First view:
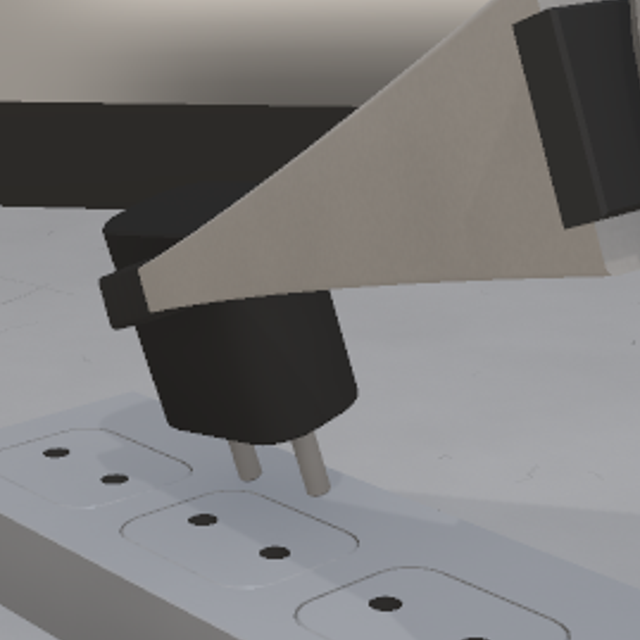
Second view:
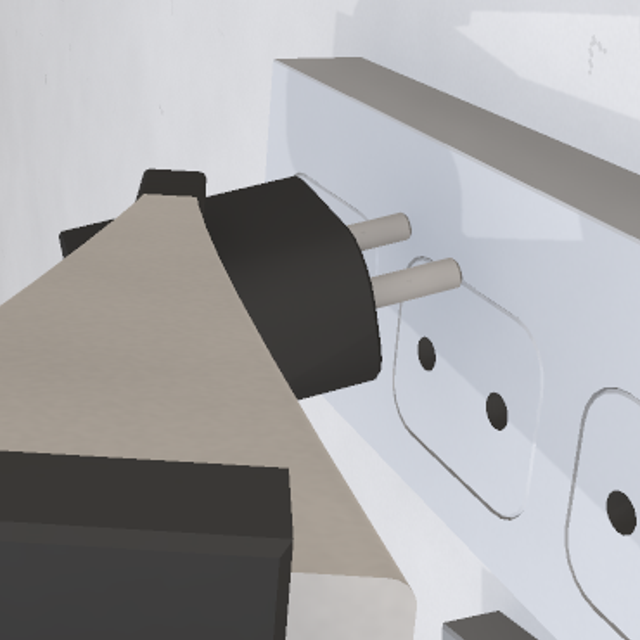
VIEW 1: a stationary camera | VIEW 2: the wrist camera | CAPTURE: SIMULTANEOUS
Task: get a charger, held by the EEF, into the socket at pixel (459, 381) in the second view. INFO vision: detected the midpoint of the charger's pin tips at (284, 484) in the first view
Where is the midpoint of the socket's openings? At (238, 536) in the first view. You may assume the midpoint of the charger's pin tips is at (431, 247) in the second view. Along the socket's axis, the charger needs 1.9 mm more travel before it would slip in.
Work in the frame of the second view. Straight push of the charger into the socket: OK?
Not yet. Swing the charger's back end 8° toward the top of the picture and 13° nearer to the camera, pivoting on its tip. Shift the charger 19.9 mm toward the bottom of the picture. Then push it straight in.
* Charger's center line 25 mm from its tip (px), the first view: (245, 358)
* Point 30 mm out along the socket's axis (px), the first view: (233, 367)
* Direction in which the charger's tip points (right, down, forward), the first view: [0.29, 0.87, 0.41]
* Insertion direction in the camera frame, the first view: [0.02, 0.92, 0.39]
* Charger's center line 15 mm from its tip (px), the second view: (335, 271)
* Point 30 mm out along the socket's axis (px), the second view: (273, 406)
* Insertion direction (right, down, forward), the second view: [0.93, -0.05, 0.35]
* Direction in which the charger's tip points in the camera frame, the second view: [0.96, -0.22, 0.15]
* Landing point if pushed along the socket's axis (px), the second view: (442, 246)
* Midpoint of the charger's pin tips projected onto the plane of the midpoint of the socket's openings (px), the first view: (285, 494)

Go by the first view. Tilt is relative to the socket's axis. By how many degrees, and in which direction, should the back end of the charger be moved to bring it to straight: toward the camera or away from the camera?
2°, away from the camera

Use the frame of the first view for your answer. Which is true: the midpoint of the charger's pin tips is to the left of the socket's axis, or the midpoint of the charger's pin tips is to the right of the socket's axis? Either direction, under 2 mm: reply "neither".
Right

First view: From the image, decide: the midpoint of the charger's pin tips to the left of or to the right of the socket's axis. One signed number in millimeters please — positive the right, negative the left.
8.3

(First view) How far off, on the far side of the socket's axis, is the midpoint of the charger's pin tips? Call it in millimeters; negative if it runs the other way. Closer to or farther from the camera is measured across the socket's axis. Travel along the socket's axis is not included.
18.1
